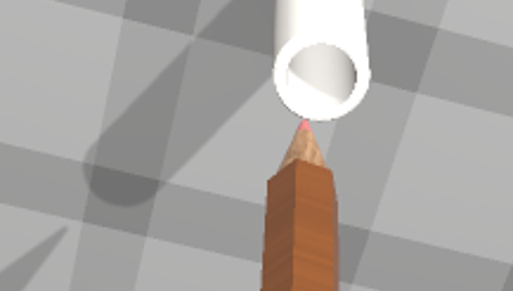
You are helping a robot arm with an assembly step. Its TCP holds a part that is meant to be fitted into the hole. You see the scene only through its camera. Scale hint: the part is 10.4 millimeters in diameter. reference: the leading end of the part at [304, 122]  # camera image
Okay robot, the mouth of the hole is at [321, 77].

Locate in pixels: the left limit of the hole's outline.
[285, 78]

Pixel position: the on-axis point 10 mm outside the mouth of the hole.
[322, 105]

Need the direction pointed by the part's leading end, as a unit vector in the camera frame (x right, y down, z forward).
[0.01, -0.61, 0.79]

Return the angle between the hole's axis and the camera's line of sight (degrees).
24°

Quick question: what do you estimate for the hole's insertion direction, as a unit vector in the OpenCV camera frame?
[0.00, -0.63, 0.77]

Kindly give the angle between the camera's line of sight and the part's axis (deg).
24°

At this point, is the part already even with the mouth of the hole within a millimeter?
no

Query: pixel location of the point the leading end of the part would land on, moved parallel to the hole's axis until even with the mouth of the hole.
[304, 92]

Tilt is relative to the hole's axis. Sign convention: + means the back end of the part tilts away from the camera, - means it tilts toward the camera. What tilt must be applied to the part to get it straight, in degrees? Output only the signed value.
+2

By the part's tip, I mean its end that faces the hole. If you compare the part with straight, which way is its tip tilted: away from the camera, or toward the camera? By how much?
Away from the camera, 2 degrees

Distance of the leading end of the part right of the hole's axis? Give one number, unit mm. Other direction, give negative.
-2.7

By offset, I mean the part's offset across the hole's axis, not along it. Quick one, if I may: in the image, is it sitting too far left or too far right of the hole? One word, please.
left

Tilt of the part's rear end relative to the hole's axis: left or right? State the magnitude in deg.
left, 1°

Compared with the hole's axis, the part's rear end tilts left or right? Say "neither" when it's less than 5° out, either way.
neither

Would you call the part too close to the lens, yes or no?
No

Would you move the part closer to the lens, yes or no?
Yes
